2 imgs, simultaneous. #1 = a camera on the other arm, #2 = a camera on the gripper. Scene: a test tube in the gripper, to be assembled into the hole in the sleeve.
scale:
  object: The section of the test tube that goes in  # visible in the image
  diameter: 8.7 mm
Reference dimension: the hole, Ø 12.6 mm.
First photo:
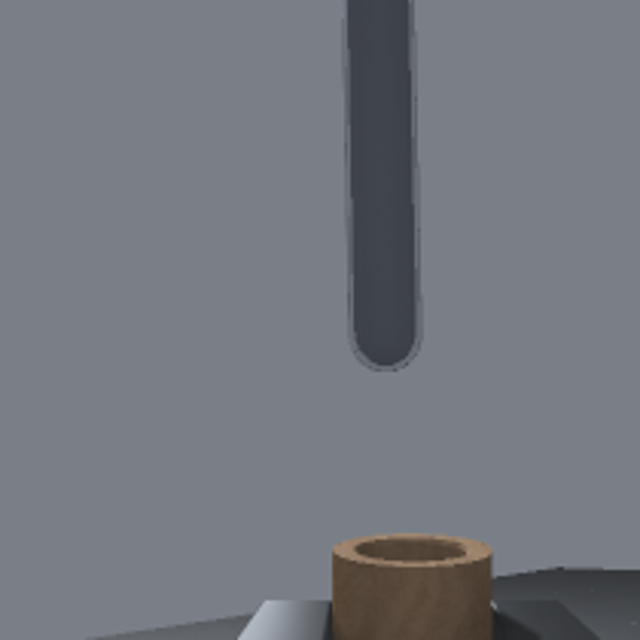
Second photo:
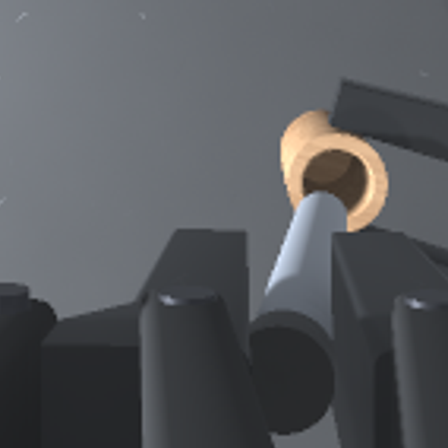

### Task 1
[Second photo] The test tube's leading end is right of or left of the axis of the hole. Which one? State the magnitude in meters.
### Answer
left, 0.0040 m

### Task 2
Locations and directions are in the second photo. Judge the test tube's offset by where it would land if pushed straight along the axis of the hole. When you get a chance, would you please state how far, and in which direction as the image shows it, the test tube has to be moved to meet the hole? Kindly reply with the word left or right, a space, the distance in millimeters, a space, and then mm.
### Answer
right 4.0 mm

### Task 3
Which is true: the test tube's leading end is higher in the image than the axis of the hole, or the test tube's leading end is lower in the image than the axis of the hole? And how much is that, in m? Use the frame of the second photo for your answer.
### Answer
lower, 0.0019 m

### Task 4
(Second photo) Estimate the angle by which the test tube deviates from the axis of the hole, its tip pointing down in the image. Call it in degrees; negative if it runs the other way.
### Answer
1

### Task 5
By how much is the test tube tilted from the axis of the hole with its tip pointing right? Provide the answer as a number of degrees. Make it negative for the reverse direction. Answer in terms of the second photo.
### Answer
6
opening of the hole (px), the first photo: (412, 549)
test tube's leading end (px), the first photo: (386, 372)
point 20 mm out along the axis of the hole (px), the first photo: (412, 376)
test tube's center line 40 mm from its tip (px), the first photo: (378, 35)
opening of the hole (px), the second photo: (337, 184)
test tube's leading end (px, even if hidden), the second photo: (322, 213)
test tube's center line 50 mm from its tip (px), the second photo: (306, 278)
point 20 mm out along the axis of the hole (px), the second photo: (346, 202)
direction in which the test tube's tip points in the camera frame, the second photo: [0.17, 0.00, 0.99]
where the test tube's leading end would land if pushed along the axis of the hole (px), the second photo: (315, 194)
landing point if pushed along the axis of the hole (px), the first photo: (386, 543)

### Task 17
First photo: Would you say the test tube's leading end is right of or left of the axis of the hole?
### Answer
left

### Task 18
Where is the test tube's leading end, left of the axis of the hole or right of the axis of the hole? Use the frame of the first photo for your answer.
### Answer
left
